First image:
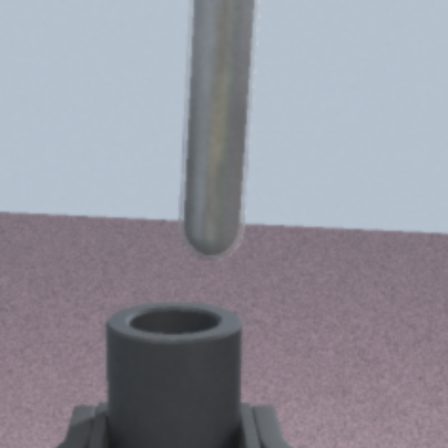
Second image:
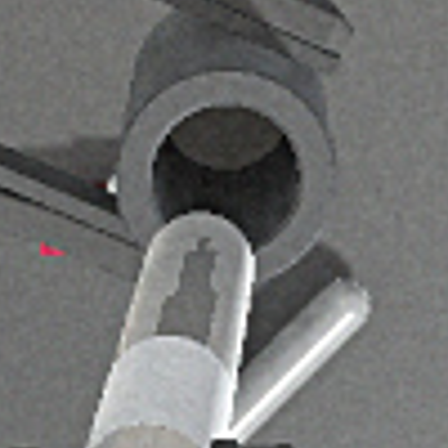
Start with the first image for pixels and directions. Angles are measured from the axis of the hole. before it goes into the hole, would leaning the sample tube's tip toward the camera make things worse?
no
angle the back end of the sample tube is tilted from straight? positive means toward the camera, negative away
+1.9°
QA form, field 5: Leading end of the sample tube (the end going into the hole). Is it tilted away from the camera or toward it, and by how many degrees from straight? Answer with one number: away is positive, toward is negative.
1.9°
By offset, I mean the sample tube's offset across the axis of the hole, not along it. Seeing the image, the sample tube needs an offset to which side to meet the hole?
The left
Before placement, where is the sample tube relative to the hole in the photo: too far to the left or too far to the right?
It's too far to the right.
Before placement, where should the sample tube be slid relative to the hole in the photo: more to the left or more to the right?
It should be slid more to the left.
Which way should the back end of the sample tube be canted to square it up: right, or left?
It should be canted left.
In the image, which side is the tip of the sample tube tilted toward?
Left
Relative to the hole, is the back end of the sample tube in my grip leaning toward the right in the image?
Yes
